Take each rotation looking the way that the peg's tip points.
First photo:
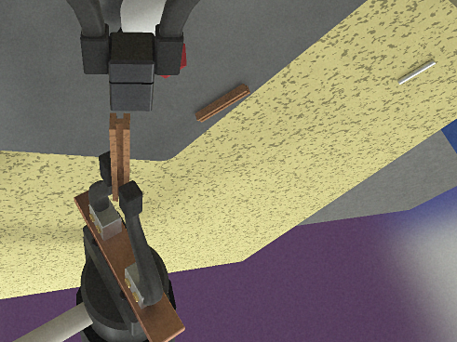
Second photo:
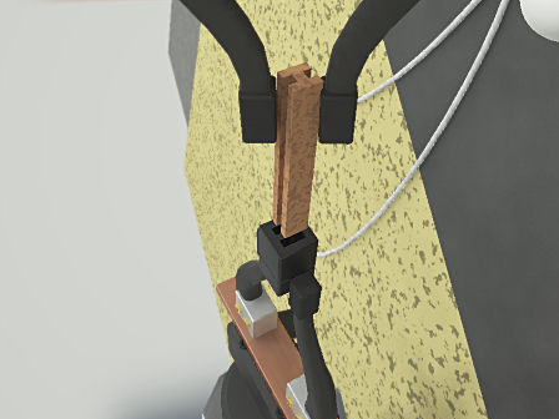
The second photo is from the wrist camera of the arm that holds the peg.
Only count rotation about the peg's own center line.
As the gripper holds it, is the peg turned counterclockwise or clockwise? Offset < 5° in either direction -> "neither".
counterclockwise
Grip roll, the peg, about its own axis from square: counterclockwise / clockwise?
counterclockwise
